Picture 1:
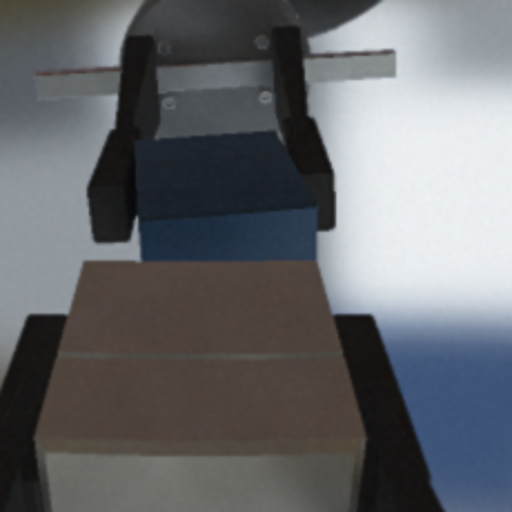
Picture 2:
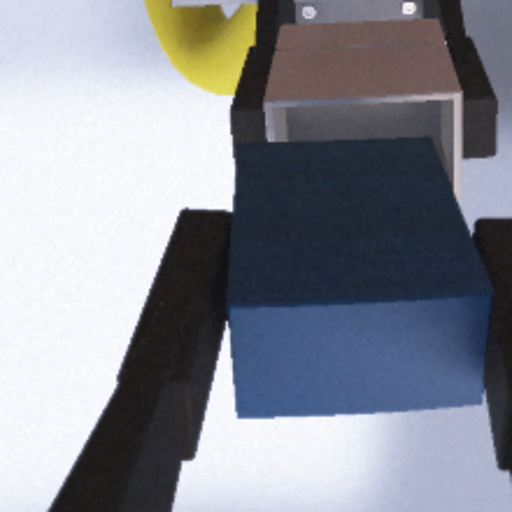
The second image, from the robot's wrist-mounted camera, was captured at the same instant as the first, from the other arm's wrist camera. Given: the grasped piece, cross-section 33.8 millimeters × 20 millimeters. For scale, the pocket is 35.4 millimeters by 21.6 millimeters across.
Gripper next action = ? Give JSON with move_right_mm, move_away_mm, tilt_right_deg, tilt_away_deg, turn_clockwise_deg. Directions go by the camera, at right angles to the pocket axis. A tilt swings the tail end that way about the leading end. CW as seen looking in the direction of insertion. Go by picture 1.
{"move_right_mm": -5.8, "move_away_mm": 2.3, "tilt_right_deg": 5, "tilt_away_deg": 0, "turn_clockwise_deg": -3}
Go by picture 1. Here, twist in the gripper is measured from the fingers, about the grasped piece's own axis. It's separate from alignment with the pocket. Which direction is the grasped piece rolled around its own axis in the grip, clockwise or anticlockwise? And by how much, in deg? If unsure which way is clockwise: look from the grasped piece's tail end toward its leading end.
1.3° anticlockwise
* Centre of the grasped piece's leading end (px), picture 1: [230, 261]
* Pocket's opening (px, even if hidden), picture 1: [200, 324]
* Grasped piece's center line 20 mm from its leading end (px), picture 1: [219, 220]
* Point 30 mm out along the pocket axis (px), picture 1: [200, 249]
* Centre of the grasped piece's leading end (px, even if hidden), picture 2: [334, 189]
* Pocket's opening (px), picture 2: [365, 153]
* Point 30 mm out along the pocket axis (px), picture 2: [368, 230]
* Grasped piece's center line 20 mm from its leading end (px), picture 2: [343, 248]
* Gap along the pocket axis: 19.5 mm
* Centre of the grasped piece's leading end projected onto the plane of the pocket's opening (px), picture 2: [335, 143]
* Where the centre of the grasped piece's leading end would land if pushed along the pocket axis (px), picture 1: [234, 311]
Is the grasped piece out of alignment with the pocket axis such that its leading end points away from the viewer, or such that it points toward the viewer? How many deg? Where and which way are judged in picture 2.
0.1° toward
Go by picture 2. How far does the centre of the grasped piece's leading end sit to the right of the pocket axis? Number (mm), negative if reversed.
-5.8
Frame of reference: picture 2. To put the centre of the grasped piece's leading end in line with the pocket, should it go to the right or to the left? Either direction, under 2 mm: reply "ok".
Right
